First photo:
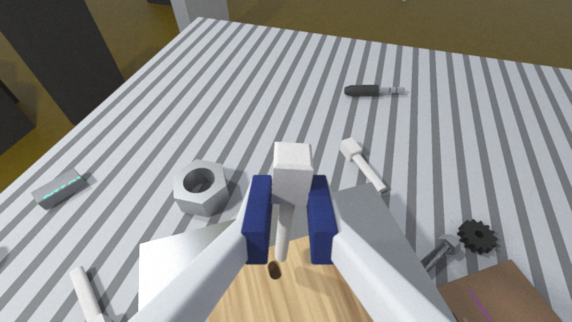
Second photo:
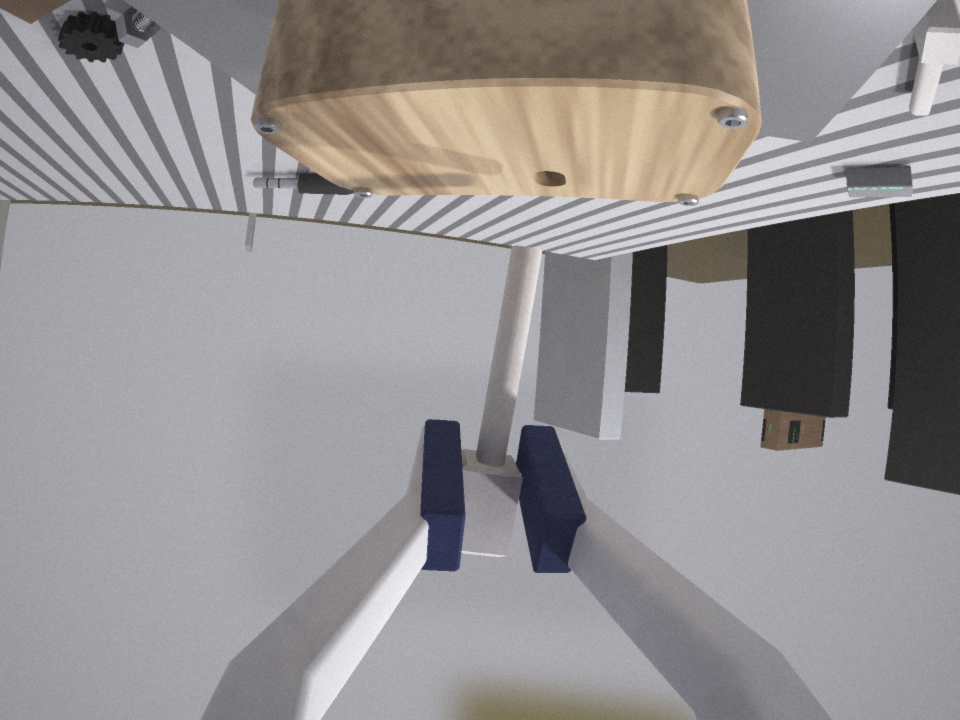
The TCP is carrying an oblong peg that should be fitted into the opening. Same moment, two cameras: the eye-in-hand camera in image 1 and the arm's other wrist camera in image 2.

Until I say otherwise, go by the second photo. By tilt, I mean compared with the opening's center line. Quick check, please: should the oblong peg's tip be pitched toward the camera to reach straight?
No

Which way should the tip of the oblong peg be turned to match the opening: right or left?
Left

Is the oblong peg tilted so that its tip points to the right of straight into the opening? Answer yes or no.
yes

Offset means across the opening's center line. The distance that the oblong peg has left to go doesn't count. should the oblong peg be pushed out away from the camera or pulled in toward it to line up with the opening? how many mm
pulled in toward the camera, 1.9 mm

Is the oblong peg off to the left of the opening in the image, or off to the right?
It's off to the left.
